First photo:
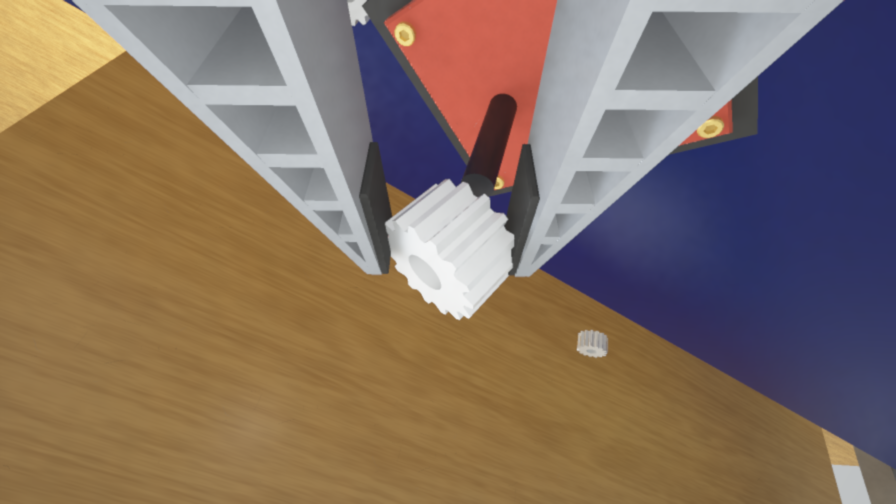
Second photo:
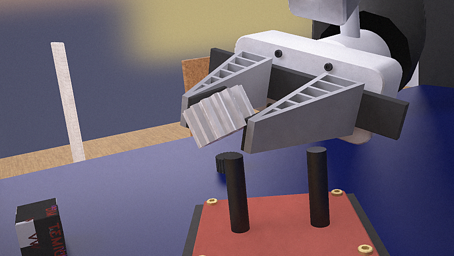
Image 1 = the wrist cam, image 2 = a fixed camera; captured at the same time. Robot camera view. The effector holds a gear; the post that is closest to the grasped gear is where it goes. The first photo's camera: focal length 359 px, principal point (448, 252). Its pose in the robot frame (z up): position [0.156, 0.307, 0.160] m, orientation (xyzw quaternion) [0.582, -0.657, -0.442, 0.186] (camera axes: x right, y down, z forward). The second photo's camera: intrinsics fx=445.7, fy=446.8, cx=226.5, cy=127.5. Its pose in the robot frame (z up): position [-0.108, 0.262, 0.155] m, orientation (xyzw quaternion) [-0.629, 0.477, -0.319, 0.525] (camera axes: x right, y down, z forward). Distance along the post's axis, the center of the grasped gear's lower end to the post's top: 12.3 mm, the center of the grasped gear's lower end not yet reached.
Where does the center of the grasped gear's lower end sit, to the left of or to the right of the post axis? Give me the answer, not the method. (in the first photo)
Right
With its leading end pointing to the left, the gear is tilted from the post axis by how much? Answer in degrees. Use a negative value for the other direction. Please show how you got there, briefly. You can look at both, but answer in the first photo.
Leading end at (471, 229)
10 mm back along its center line: (447, 251)
If it were straight, that would be at (462, 259)
The difference has a component of 16.8 px to the left
At about 3.84 px/mm, that's 16.8 / 3.84 = 4.4 mm
Its back end leans asin(4.4 / 10) = 26° that way, so its leading end points to the right
Answer: -26
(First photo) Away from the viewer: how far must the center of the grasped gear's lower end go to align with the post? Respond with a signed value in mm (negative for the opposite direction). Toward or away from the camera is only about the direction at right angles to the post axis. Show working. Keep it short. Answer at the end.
The first photo: leading end at (471, 229), post at (477, 186)
The second photo: leading end at (228, 134), post at (233, 156)
Let g be the gap along the axis, d the offset away from the first photo's camera, and s the offset to the right in the first photo
s ≈ 2.2 mm
In the first photo it looks 11.4 mm out along the axis: 0.72 g + 0.69 d - 0.01 s = 11.4
In the second photo it looks 10.5 mm out along the axis: 0.95 g - 0.22 d - 0.21 s = 10.5
Solving: g = 12.4 mm, d = 3.6 mm
Answer: -3.6
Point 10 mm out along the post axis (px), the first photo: (468, 212)
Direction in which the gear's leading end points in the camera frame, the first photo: [0.66, -0.61, 0.44]
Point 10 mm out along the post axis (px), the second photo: (231, 136)
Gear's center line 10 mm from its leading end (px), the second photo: (219, 115)
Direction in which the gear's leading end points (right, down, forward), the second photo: [0.43, 0.90, -0.05]
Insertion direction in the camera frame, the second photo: [0.10, 0.96, 0.25]
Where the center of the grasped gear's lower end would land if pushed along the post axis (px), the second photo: (231, 159)
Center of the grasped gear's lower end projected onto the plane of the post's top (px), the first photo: (481, 197)
